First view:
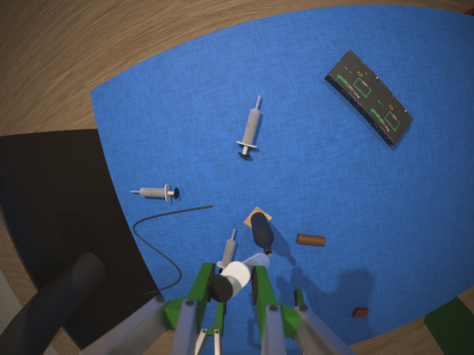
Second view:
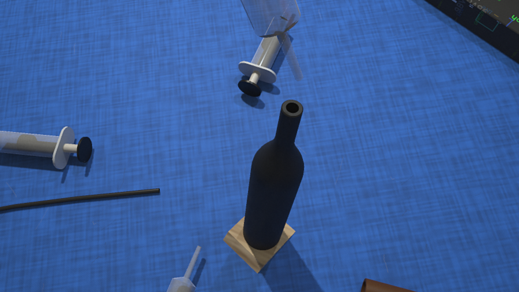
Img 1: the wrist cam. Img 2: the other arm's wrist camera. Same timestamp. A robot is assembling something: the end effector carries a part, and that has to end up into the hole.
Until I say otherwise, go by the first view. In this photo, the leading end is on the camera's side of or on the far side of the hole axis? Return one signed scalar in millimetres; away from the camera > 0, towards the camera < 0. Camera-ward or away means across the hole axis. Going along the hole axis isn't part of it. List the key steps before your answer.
The first view: leading end at (270, 255), hole at (268, 252)
The second view: leading end at (299, 78), hole at (292, 107)
Let g be the gap along the axis, d the offset away from the first view's camera, and s the offset to the right in the first view
s ≈ 1.3 mm
In the first view it looks 2.4 mm out along the axis: 0.42 g + 0.91 d - 0.01 s = 2.4
In the second view it looks 10.4 mm out along the axis: 0.62 g - 0.72 d + 0.32 s = 10.4
Solving: g = 12.5 mm, d = -3.1 mm
Final answer: -3.1
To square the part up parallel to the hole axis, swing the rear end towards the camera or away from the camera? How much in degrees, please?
17° away
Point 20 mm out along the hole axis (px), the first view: (270, 261)
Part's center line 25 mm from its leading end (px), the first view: (260, 262)
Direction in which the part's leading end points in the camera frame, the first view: [0.47, 0.08, 0.88]
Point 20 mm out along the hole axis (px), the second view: (301, 70)
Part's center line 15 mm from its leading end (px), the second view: (285, 42)
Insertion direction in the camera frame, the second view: [-0.08, 0.52, 0.85]
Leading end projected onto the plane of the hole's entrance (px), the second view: (293, 100)
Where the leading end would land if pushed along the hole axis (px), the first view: (268, 249)
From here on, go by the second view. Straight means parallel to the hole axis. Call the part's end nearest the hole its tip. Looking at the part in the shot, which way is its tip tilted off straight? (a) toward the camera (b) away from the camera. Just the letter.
a
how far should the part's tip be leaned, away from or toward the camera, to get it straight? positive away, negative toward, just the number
+6°
